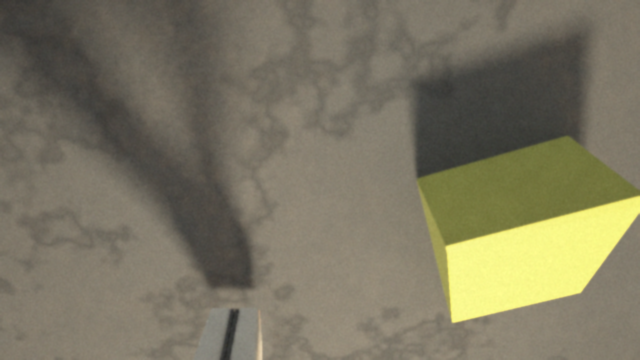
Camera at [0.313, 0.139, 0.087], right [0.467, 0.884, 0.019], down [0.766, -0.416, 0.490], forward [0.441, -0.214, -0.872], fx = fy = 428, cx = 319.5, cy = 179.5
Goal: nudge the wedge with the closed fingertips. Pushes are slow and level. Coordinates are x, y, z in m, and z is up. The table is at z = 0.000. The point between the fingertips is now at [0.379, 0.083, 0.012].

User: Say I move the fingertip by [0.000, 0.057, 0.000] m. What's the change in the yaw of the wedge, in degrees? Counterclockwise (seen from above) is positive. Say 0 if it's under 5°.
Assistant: -18

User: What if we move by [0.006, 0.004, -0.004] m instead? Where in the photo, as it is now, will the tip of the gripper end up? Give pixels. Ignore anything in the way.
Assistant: [264, 325]
